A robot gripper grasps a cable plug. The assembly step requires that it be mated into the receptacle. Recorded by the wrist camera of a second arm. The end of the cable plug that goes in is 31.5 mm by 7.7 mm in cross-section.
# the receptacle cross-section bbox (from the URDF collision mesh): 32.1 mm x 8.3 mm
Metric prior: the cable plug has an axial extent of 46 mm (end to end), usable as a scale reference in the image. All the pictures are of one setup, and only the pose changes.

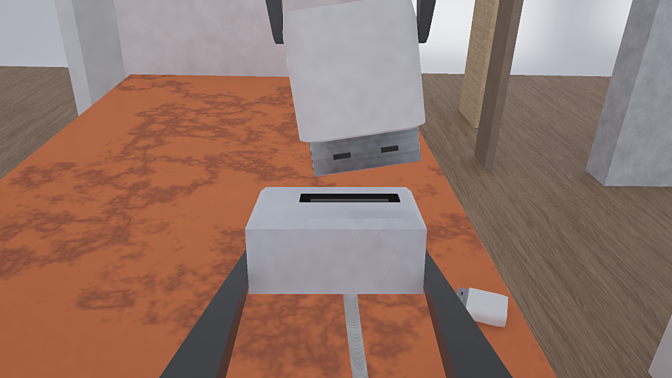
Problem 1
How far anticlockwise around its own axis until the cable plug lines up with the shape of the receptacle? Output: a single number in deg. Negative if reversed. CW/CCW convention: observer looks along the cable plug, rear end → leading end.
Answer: -3
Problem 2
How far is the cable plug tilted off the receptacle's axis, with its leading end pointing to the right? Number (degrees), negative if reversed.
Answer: 8

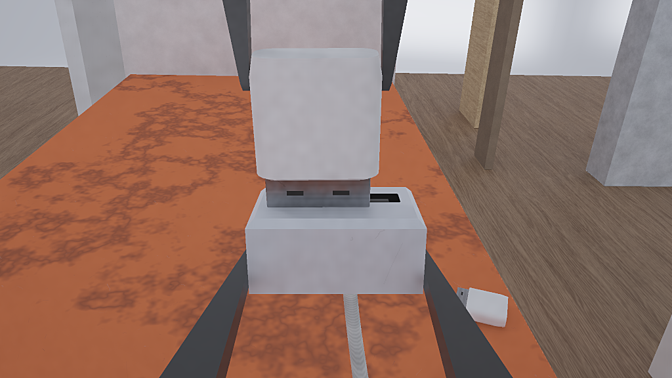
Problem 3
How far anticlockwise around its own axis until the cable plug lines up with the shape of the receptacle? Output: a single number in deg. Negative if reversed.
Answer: 0
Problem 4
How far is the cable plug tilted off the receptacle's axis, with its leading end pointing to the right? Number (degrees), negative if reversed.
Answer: 0

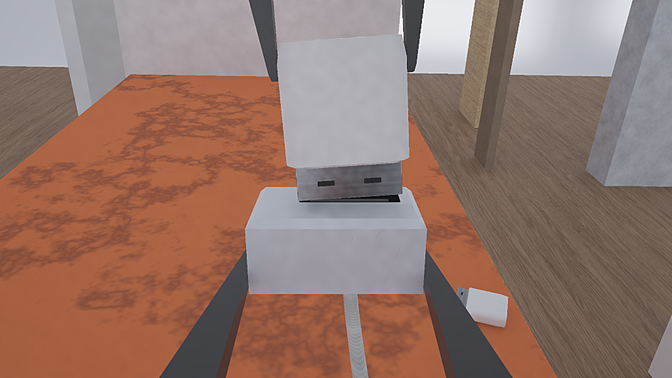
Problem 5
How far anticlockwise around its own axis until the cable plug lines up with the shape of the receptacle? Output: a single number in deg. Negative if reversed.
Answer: -1
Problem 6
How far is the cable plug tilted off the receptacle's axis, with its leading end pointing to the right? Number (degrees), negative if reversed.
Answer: 4

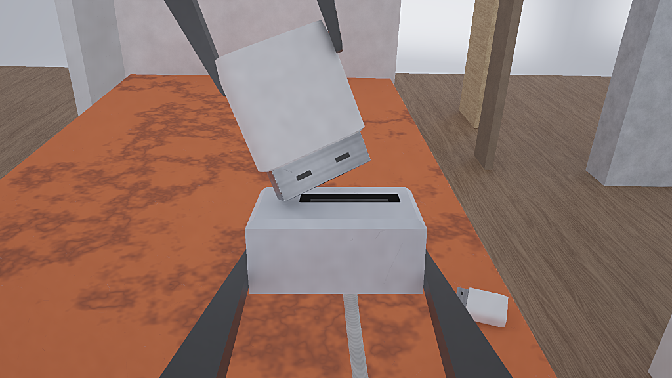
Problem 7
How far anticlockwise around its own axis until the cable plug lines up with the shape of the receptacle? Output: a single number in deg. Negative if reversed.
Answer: -24
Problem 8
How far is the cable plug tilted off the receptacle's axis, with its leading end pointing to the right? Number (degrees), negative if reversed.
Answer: 21

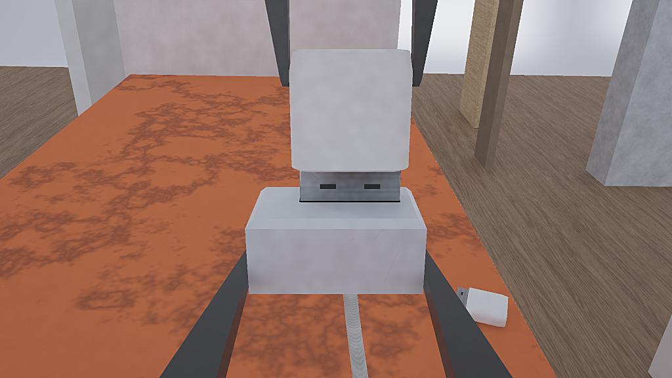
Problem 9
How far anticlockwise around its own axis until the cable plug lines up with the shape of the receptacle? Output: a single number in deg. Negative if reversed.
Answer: 0
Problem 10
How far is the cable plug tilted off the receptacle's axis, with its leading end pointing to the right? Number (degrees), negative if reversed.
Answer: 0

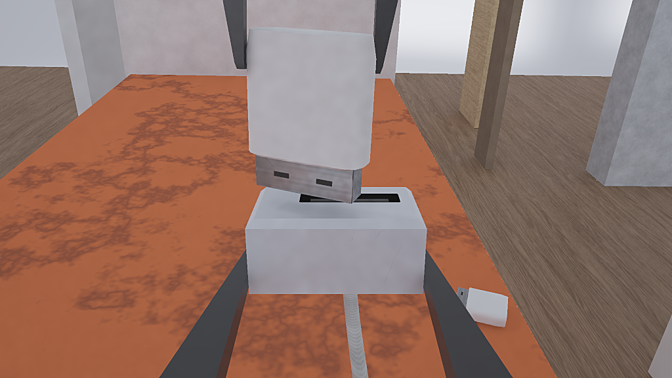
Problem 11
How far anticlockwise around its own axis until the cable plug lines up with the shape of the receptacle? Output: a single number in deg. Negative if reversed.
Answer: 22
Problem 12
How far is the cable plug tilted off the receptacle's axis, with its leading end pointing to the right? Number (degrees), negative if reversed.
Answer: -2

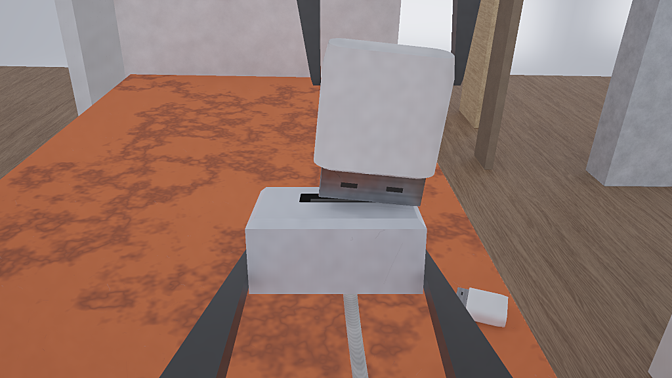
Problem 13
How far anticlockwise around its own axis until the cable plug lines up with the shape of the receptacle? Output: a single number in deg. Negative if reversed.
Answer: 0
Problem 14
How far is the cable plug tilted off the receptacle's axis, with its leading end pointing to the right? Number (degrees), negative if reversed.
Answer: -6
